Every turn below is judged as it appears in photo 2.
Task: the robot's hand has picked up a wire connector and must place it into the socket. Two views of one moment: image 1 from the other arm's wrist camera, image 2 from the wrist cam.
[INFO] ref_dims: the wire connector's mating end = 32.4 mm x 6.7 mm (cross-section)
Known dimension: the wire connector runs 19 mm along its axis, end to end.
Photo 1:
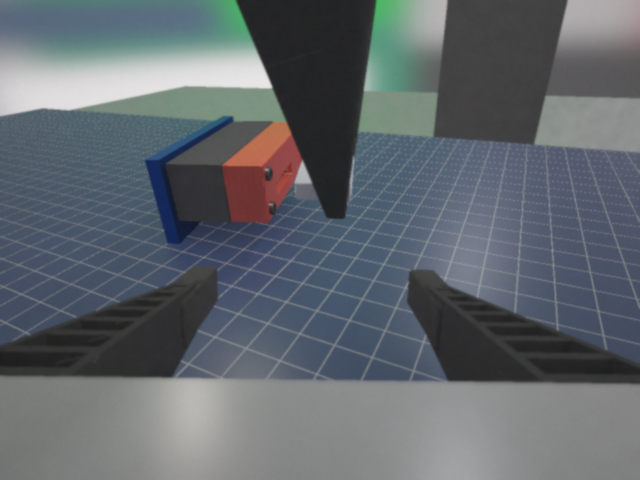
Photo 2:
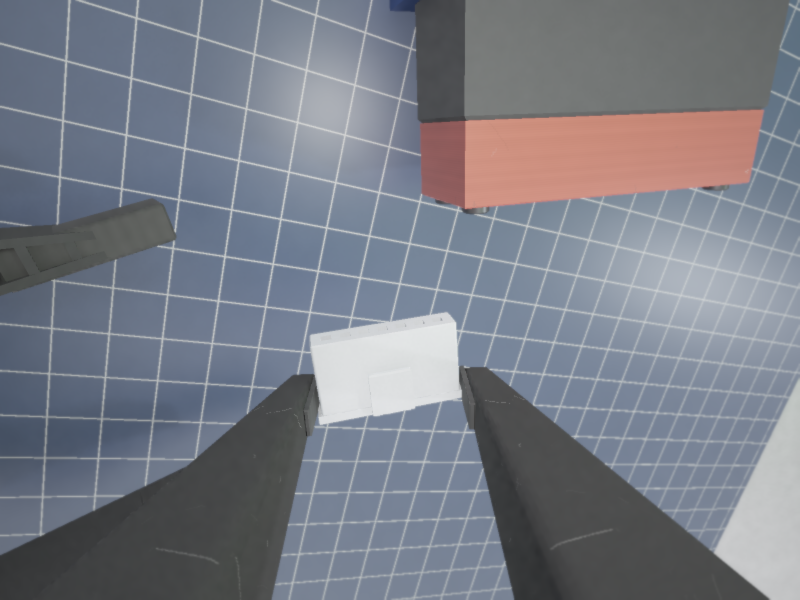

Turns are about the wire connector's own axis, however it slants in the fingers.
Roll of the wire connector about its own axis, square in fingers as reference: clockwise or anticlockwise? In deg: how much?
10.2° anticlockwise
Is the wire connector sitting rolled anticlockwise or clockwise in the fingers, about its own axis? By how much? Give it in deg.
10.2° anticlockwise
